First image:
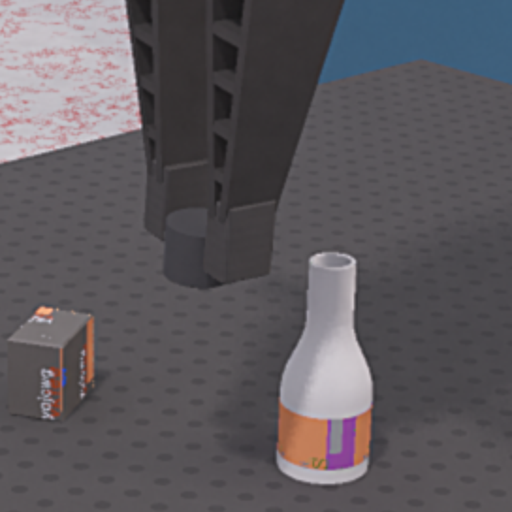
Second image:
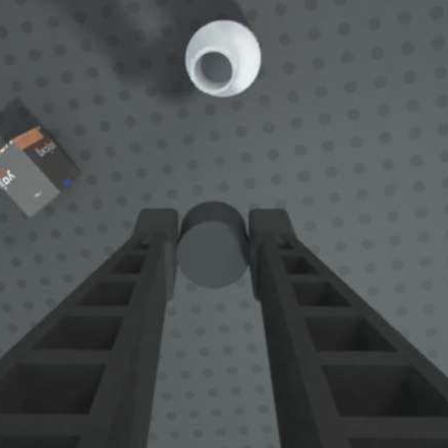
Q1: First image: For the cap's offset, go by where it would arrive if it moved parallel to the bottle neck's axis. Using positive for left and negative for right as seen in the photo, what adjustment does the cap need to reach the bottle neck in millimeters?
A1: -34.7 mm

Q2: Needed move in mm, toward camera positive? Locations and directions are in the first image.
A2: -25.4 mm

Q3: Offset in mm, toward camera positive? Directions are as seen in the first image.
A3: 25.4 mm

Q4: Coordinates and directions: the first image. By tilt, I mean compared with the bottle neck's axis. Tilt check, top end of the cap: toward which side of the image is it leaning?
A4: Right

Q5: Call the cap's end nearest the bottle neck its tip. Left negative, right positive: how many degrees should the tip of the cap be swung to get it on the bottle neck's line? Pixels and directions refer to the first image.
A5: 3°

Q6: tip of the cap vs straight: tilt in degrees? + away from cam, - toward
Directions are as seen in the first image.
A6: +4°
